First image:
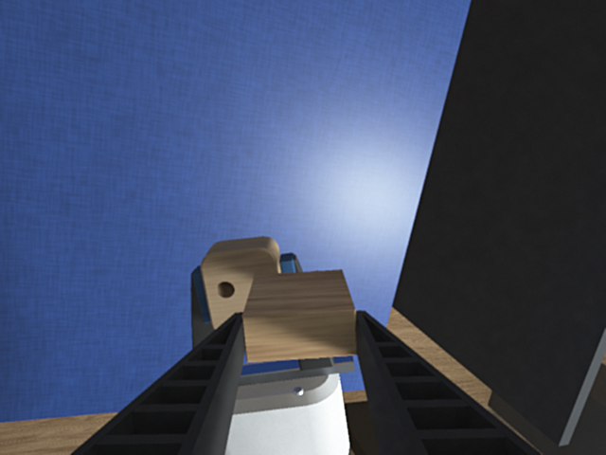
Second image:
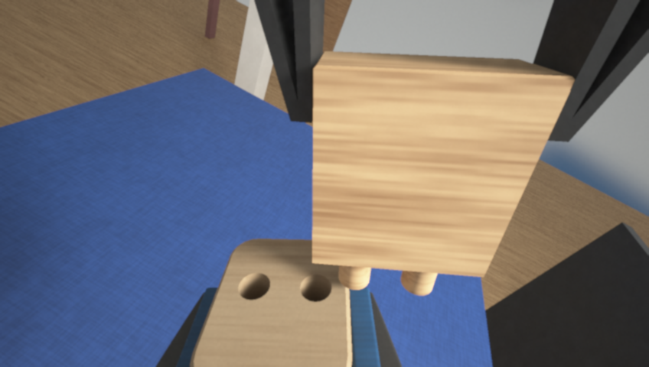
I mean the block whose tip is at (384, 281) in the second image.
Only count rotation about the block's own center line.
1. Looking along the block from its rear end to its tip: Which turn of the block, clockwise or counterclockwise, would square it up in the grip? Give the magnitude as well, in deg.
clockwise, 3°

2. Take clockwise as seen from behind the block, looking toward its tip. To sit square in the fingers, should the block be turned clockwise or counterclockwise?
clockwise

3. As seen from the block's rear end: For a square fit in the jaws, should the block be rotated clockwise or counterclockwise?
clockwise

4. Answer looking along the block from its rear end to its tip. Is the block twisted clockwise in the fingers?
no
